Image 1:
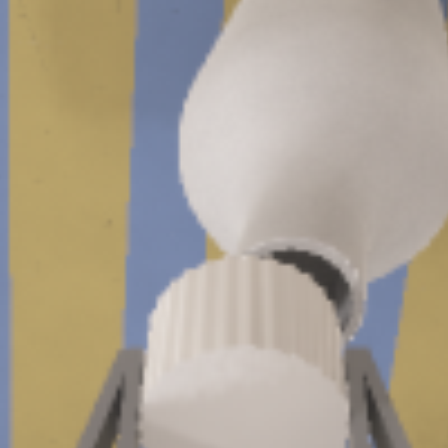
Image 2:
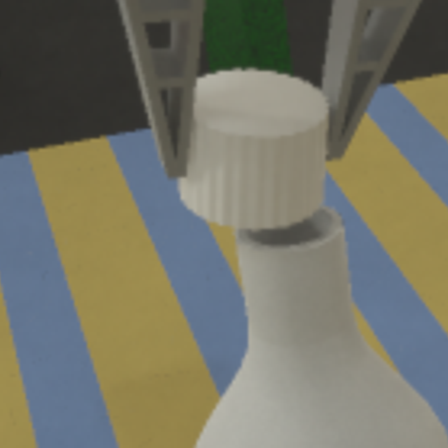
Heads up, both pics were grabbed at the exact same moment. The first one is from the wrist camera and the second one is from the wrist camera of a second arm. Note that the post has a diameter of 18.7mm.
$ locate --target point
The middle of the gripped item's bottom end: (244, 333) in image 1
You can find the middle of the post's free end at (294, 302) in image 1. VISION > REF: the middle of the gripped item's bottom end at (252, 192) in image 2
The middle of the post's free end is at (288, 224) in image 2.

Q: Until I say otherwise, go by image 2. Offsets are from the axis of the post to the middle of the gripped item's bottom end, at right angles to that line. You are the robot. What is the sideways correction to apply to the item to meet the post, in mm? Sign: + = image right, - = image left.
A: +5.3 mm
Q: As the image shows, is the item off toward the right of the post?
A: No
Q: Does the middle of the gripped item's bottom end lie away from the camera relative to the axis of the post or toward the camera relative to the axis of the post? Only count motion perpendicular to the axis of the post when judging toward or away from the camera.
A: Toward
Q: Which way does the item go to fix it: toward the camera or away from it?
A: Away from the camera, 1.9 mm.
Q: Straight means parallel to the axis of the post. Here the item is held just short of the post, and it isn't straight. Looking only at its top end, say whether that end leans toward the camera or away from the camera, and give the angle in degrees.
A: Toward the camera, 5°
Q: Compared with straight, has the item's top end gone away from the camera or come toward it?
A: Toward
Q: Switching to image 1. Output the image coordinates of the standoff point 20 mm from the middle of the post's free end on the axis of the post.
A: (279, 386)
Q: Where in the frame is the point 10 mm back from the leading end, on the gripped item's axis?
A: (244, 386)
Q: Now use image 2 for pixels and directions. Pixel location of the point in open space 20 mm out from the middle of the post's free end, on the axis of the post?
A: (274, 118)
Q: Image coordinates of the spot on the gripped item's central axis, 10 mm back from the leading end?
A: (254, 140)
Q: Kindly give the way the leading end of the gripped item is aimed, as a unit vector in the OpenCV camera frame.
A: [-0.16, 0.82, 0.54]
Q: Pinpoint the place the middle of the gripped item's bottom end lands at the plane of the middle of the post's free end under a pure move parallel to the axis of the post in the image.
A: (258, 234)
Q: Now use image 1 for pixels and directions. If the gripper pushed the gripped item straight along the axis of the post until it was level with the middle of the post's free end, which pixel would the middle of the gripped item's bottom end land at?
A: (252, 302)
